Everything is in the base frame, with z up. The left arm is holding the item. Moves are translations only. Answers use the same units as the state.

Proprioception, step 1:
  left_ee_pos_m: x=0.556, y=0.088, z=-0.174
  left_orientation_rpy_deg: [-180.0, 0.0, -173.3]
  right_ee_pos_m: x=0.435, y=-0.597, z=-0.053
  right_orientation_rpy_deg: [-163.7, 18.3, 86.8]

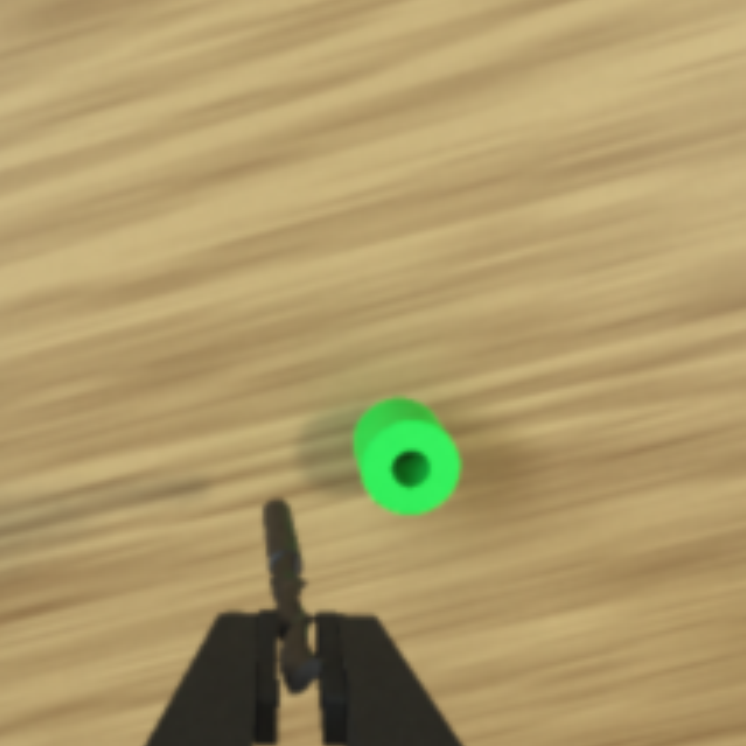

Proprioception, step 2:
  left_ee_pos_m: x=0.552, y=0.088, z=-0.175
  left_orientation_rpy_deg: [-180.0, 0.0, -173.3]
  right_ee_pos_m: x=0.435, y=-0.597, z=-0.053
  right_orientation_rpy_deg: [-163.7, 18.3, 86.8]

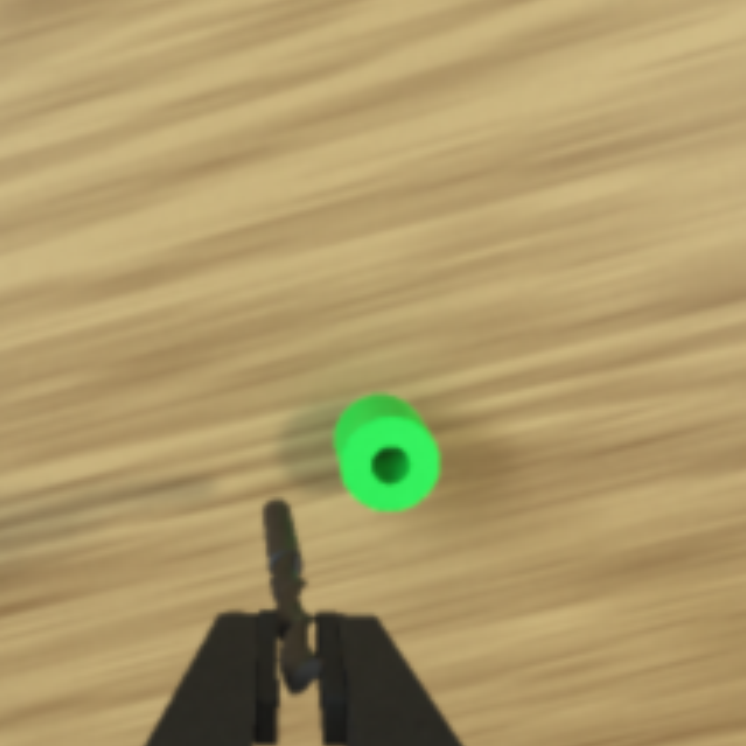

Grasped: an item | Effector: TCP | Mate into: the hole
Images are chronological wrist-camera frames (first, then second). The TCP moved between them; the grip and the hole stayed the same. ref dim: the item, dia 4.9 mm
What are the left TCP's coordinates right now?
x=0.552, y=0.088, z=-0.175
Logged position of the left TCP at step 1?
x=0.556, y=0.088, z=-0.174
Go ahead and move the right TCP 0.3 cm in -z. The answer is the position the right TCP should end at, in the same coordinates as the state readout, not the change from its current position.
x=0.435, y=-0.597, z=-0.056
